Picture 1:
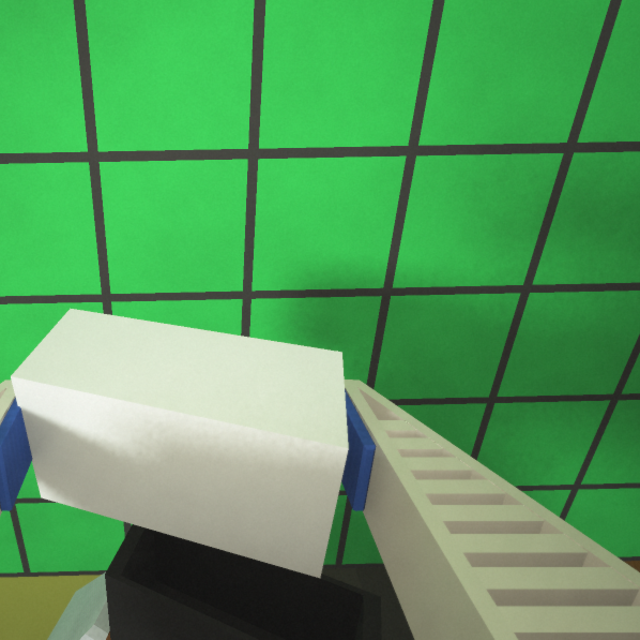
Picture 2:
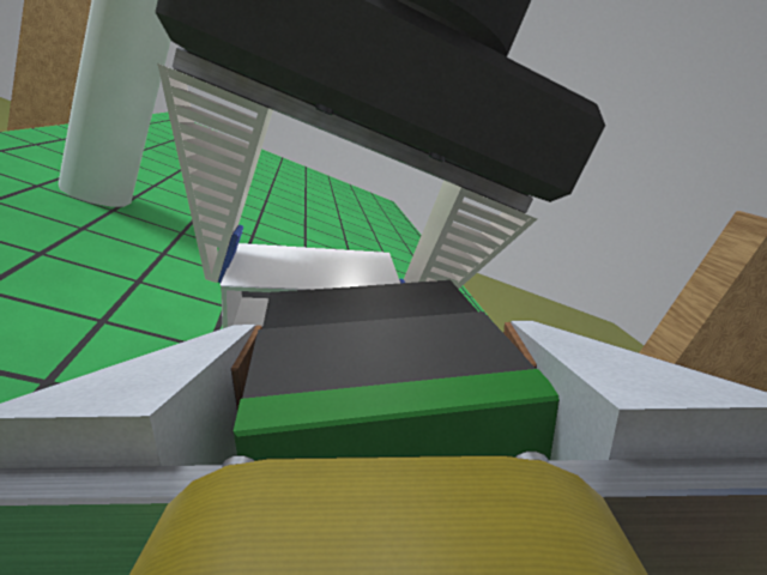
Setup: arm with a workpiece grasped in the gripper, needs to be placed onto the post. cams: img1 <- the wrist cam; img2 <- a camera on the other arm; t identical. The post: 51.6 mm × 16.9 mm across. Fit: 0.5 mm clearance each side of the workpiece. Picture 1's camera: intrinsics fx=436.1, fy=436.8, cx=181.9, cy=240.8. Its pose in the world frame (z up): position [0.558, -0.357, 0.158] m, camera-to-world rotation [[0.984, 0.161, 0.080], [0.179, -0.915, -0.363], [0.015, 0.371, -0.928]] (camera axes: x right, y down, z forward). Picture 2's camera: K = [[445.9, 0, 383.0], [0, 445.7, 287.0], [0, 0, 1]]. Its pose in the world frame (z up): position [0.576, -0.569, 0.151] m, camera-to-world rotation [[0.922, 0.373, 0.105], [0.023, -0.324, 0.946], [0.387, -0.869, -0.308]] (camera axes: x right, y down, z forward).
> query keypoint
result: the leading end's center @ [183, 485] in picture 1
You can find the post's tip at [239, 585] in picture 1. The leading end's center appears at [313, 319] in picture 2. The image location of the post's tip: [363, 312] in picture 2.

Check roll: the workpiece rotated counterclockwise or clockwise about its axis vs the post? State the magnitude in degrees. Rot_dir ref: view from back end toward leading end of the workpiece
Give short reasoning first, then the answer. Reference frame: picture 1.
Across its leading end, its midline runs from [66, 455] to [320, 520]
Matched to the post, that would run from [74, 443] to [319, 536]
So it's rolled about 7° counterclockwise
Final answer: Counterclockwise, 7°
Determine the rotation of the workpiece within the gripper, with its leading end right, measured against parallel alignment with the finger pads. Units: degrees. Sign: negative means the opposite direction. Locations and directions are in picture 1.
1
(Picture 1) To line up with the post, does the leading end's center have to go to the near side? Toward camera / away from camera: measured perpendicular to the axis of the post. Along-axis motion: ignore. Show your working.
Picture 1: leading end at [183, 485], post at [239, 585]
Picture 2: leading end at [313, 319], post at [363, 312]
Let g be the gap along the axis, d the offset away from picture 1's camera, and s the offset to the right in picture 1
s ≈ -12.0 mm
In picture 1 it looks 14.9 mm out along the axis: 0.54 g + 0.84 d + 0.08 s = 14.9
In picture 2 it looks 2.6 mm out along the axis: 0.42 g - 0.78 d - 0.47 s = 2.6
Solving: g = 12.7 mm, d = 10.7 mm
Final answer: Yes
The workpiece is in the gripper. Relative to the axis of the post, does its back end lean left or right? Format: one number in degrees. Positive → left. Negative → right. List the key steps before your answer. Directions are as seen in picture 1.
Leading end at [183, 485]
30 mm back along its center line: [181, 378]
If it were straight, that would be at [183, 366]
The difference has a component of 0.8 px left
At about 5.33 px/mm, that's 0.8 / 5.33 = 0.2 mm
Its back end leans asin(0.2 / 30) = 0° that way
Final answer: 0
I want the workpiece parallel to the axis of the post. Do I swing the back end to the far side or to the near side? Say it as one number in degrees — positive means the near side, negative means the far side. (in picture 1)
-7
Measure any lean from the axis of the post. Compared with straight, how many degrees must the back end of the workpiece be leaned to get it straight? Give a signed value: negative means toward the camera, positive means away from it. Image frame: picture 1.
+7°
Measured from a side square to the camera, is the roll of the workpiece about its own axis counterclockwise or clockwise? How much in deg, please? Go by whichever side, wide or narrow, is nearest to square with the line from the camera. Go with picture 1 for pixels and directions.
Clockwise, 17°
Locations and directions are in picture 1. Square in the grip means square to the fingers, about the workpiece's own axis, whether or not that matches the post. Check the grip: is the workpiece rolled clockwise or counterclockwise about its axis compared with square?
Clockwise
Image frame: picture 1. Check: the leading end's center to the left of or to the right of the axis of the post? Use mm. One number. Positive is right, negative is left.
-12.0
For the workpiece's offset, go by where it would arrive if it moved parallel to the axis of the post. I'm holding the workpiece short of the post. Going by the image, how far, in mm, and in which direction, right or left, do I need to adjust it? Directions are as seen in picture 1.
12.0 mm, right
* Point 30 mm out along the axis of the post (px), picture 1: [246, 468]
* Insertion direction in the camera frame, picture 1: [0.00, 0.94, 0.33]
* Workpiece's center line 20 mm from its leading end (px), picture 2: [314, 290]
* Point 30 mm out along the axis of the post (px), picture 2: [353, 278]
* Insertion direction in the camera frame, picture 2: [0.16, 0.35, -0.92]
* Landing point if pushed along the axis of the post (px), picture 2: [314, 337]
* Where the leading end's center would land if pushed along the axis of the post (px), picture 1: [183, 528]
